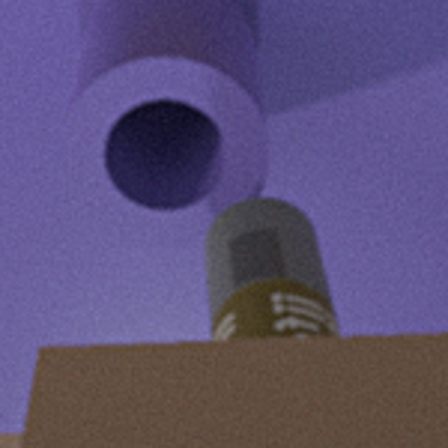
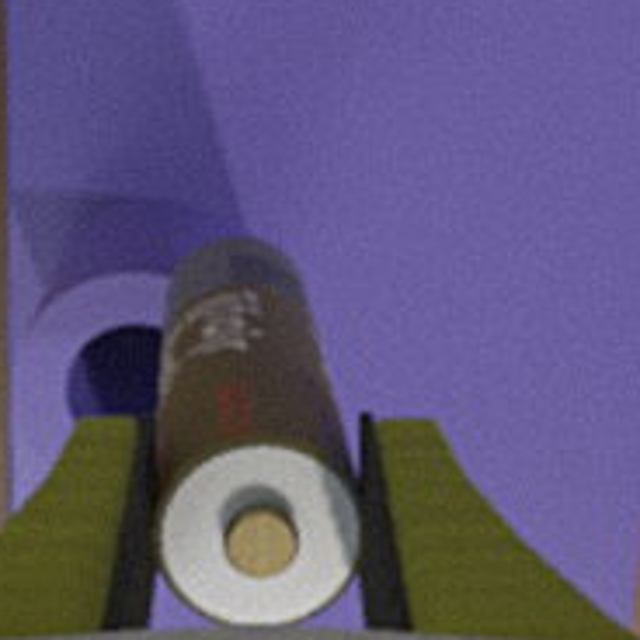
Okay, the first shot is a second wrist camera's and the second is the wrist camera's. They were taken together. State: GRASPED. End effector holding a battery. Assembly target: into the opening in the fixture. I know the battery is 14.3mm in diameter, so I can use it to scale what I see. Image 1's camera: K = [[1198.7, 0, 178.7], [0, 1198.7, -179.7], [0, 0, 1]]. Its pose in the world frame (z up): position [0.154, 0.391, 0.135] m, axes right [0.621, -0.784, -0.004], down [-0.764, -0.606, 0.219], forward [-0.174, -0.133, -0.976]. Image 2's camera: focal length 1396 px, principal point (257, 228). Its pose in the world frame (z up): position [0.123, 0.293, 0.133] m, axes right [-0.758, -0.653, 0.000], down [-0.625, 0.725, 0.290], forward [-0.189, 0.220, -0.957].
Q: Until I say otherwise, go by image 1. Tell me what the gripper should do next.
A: Tilt the battery's tail end 3° toward the camera, pivoting on its tip. Move the battery 11.5 mm left and 10.5 mm toward the camera. Then push it straight in.
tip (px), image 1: (260, 245)
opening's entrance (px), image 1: (164, 155)
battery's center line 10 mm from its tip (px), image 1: (269, 297)
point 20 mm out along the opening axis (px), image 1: (162, 244)
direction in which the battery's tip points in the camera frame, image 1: [-0.03, -0.26, 0.96]
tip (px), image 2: (236, 303)
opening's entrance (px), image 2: (138, 392)
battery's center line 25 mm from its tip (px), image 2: (246, 395)
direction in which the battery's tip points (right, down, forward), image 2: [-0.05, -0.26, 0.97]
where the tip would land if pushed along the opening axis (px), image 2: (237, 289)
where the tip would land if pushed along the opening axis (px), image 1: (258, 226)
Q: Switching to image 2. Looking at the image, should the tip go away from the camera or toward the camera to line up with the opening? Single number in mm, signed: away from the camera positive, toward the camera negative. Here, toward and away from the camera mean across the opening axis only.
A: 12.8
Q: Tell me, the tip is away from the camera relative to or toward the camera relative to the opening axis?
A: toward
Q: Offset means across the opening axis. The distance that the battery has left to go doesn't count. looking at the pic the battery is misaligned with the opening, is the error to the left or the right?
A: to the right
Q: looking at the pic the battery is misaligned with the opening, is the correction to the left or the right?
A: to the left
